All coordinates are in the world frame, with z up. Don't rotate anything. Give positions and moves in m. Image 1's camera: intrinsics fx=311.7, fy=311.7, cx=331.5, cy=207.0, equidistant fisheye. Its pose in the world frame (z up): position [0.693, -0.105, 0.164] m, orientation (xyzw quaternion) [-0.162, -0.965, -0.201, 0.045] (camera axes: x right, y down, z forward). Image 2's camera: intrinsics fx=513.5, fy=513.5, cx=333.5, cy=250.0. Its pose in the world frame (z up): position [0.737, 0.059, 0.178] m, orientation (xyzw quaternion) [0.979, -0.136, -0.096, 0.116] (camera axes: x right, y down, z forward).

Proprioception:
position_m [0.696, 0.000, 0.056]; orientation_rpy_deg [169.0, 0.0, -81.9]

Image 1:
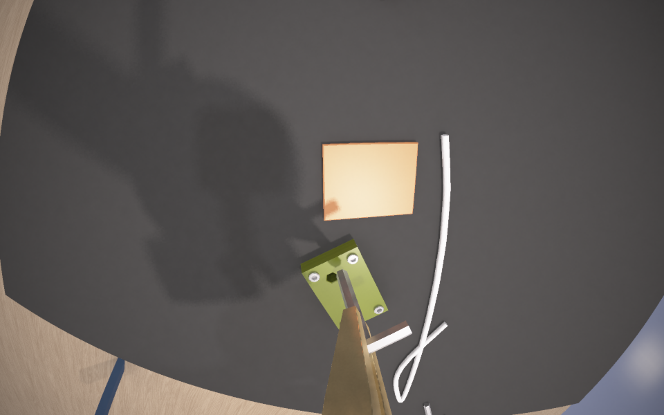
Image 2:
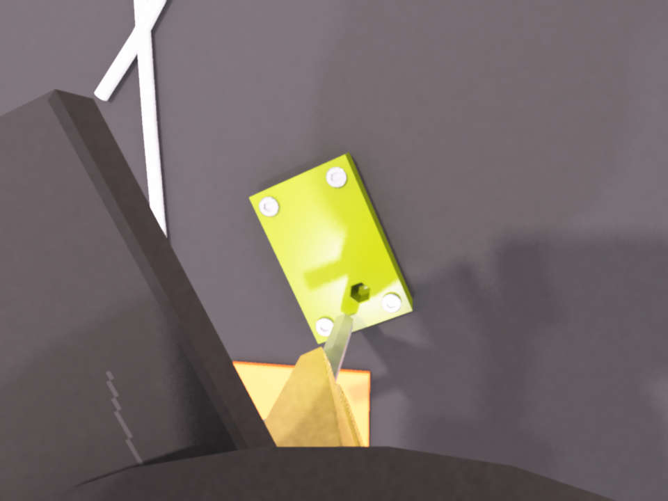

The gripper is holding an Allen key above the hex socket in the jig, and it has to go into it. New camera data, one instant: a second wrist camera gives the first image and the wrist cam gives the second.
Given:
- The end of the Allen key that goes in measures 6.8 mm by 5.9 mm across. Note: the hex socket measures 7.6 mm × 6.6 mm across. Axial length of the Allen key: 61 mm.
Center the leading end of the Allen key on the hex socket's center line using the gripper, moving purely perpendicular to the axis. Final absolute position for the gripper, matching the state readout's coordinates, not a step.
[0.702, 0.006, 0.056]
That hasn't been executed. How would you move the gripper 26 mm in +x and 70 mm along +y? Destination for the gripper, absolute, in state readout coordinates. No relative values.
[0.722, 0.070, 0.056]
